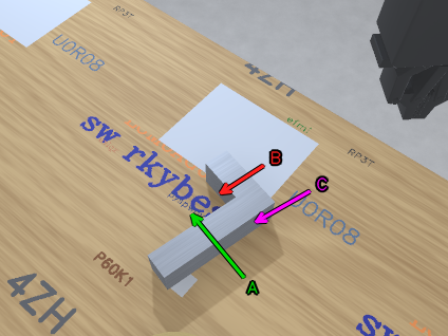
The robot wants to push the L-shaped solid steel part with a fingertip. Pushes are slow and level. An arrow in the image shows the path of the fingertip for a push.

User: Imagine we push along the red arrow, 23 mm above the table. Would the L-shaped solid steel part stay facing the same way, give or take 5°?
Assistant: No.
